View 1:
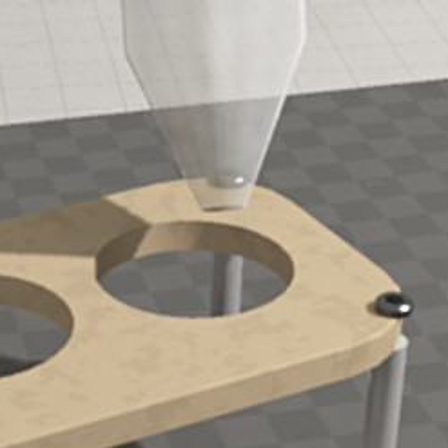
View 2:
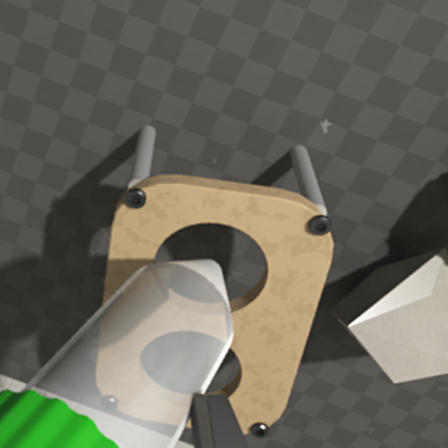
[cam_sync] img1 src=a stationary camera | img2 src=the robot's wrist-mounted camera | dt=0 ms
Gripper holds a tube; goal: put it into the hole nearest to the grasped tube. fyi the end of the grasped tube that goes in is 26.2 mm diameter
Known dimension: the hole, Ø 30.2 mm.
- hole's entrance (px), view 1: [193, 267]
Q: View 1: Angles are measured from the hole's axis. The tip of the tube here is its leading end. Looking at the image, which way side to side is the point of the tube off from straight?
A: Right
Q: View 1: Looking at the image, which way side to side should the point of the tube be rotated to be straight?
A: Left
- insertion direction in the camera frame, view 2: [0.16, -0.46, 0.87]
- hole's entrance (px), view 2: [209, 270]
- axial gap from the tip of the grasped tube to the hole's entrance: 7.9 mm
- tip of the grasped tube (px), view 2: [209, 271]
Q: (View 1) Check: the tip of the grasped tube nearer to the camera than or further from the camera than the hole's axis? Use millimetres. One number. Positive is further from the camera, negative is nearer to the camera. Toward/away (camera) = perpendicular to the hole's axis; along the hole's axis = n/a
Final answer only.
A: 3.8
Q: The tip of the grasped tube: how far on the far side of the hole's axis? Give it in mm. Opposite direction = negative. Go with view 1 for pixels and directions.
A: 3.8
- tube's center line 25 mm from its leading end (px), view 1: [213, 36]
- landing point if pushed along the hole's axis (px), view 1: [221, 255]
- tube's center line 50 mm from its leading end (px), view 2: [124, 384]
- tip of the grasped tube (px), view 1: [223, 208]
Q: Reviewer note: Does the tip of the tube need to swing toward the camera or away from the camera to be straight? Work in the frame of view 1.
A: The tip needs to swing 20° away from the camera.
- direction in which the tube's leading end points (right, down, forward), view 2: [0.48, -0.30, 0.82]
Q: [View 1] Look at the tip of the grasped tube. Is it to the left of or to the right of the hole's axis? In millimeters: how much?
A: right, 4.1 mm
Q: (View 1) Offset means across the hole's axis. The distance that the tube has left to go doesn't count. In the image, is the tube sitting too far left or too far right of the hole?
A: Right
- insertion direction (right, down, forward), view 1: [0.03, 0.82, 0.57]
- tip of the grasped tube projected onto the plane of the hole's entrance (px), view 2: [208, 253]
